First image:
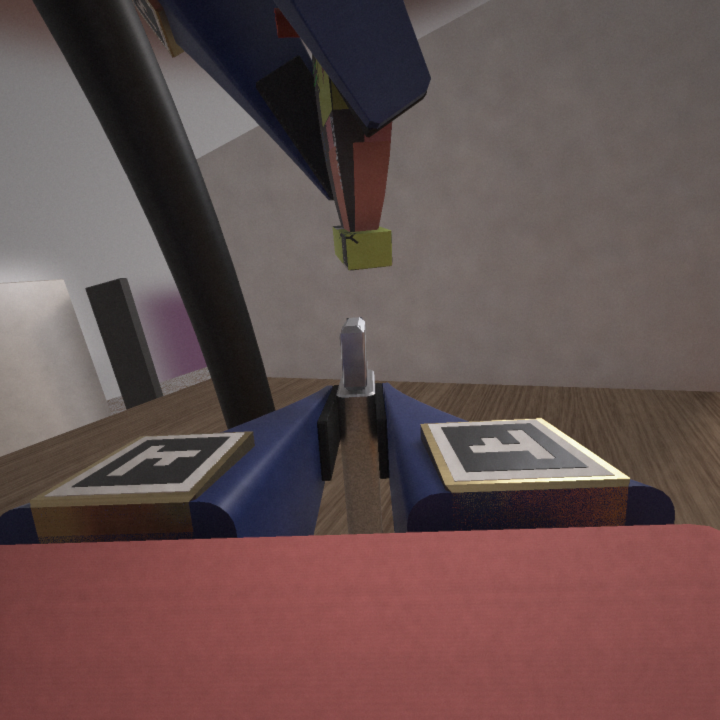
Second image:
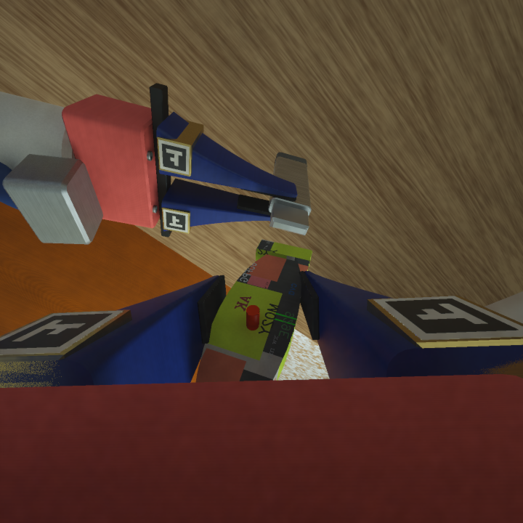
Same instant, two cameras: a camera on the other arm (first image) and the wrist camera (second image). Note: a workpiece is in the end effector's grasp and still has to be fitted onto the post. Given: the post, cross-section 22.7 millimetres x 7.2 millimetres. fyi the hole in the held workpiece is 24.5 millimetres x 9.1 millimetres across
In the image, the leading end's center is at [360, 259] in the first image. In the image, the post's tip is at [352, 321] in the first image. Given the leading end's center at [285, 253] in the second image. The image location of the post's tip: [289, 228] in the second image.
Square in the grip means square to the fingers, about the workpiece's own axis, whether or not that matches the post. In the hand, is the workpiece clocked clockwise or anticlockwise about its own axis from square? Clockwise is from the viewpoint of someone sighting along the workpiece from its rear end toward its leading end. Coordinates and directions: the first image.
clockwise

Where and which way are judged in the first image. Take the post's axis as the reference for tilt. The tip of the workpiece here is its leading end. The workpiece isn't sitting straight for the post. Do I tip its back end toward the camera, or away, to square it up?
Away

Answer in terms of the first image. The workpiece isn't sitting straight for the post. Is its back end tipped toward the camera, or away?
Toward

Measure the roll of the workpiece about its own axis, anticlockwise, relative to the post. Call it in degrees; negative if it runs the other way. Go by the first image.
11.8

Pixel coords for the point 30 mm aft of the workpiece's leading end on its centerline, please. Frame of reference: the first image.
[353, 141]

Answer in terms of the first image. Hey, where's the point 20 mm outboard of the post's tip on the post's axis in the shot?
[348, 256]

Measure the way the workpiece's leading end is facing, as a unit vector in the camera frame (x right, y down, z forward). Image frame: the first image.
[0.07, 0.89, 0.46]

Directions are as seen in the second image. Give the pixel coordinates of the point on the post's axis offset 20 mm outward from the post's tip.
[288, 250]

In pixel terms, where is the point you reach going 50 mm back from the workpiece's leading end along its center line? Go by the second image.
[255, 329]

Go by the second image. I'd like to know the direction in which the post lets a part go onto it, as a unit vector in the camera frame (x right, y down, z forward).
[0.10, -0.69, 0.72]

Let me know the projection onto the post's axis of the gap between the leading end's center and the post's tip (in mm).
18.7 mm

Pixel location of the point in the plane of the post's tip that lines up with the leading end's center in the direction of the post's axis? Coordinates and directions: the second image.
[286, 232]

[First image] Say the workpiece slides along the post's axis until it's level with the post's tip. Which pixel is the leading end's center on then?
[364, 321]
